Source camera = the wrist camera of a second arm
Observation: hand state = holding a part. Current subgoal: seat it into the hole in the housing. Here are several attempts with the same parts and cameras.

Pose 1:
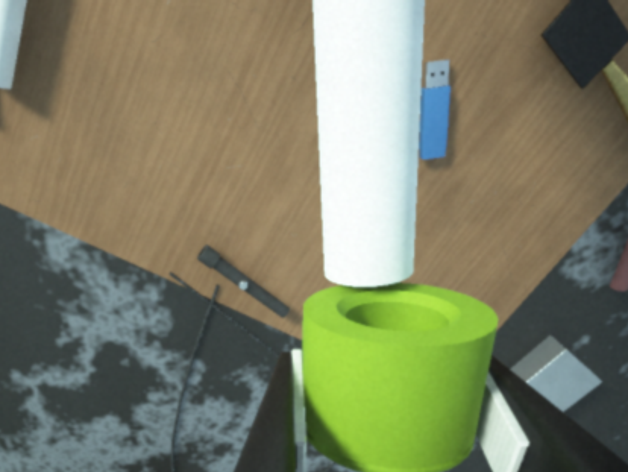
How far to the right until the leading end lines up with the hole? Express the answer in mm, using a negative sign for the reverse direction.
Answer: 5.7
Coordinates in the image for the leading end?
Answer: (368, 271)

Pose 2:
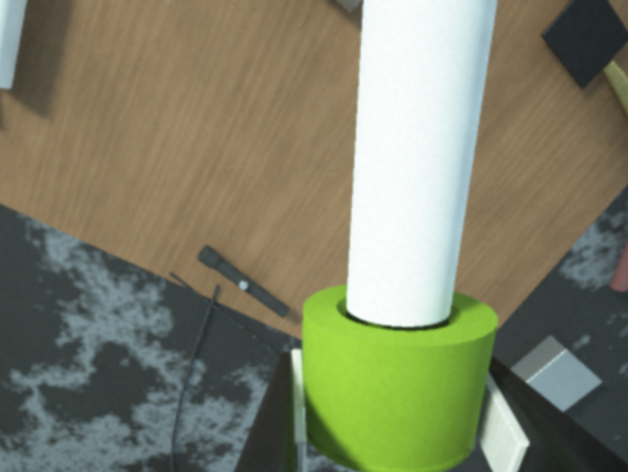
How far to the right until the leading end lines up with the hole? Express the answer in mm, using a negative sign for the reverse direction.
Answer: 0.0
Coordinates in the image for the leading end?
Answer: (397, 307)
